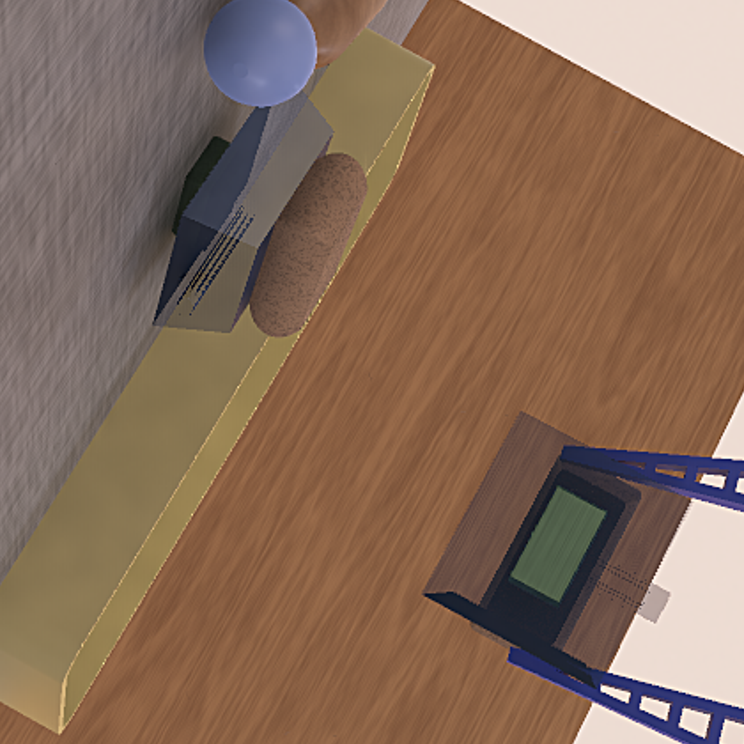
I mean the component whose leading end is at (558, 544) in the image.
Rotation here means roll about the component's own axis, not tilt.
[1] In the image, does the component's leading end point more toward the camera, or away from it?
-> Toward

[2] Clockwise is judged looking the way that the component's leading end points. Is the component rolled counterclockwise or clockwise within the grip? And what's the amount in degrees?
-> Counterclockwise, 13°

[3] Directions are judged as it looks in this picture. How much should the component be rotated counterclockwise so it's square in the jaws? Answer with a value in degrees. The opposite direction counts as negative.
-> +13
